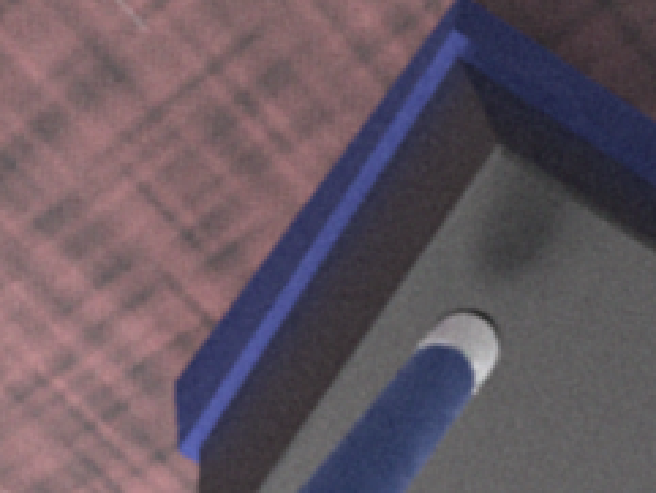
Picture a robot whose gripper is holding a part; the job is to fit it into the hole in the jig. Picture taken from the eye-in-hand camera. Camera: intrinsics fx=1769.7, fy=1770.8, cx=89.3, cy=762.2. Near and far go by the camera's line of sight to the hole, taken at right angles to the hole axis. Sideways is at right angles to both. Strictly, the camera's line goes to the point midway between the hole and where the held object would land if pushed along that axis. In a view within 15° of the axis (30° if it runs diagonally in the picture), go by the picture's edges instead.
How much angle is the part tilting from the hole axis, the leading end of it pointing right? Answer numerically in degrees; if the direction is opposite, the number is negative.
16

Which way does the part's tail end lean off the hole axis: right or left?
left

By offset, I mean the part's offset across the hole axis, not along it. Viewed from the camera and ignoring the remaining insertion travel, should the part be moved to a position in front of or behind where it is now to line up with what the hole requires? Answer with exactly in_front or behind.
behind

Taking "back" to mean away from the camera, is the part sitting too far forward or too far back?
too far forward

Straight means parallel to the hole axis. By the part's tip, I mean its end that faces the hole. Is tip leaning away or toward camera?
away

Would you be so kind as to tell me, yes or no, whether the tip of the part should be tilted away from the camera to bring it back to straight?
No

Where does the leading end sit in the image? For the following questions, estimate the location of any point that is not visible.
(465, 345)

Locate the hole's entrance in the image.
(463, 343)

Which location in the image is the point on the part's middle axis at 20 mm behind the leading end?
(420, 403)

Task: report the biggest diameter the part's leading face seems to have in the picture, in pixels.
50 px

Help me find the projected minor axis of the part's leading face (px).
49 px

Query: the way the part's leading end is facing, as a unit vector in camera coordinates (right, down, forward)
[0.38, -0.47, 0.80]

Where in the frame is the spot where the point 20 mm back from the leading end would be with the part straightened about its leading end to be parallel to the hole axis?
(487, 418)

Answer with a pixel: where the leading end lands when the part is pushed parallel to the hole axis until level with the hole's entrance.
(456, 316)
